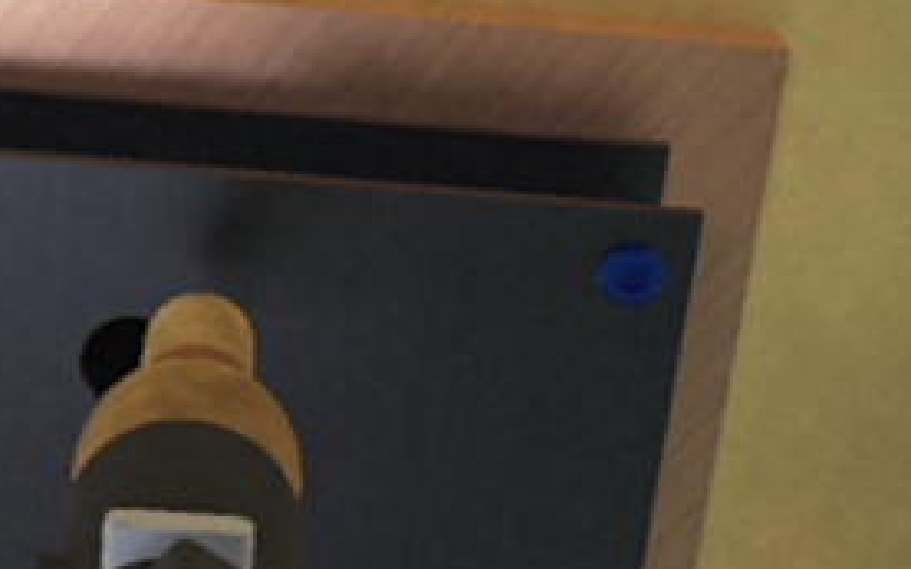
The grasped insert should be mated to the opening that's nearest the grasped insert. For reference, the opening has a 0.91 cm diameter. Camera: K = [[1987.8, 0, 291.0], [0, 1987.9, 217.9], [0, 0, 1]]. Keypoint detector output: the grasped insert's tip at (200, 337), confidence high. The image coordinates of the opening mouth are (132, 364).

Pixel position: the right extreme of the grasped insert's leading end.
(245, 344)
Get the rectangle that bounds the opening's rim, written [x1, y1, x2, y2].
[81, 317, 184, 411]
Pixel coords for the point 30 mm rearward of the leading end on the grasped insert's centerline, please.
(183, 511)
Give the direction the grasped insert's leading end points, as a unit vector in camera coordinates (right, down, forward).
[-0.01, -0.33, 0.94]
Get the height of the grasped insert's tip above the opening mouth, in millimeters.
12 mm
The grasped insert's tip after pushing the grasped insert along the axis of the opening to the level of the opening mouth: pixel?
(209, 279)
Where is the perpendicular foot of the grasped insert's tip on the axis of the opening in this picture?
(119, 427)
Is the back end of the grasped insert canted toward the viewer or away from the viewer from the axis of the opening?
Toward
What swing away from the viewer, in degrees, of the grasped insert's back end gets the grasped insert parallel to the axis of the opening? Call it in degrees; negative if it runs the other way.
2
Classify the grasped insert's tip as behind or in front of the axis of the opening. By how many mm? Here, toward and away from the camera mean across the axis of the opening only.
In front, 9 mm
